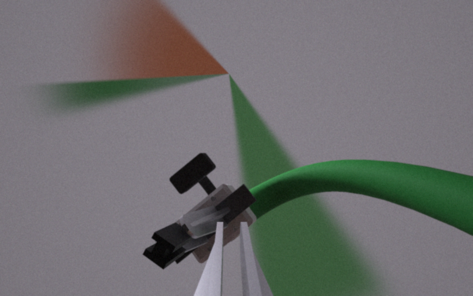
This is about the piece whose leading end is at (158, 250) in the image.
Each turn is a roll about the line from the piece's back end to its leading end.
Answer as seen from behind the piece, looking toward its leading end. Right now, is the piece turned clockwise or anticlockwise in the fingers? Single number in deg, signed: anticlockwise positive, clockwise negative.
-21
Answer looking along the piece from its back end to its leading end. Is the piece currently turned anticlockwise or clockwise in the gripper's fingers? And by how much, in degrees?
Clockwise, 21°
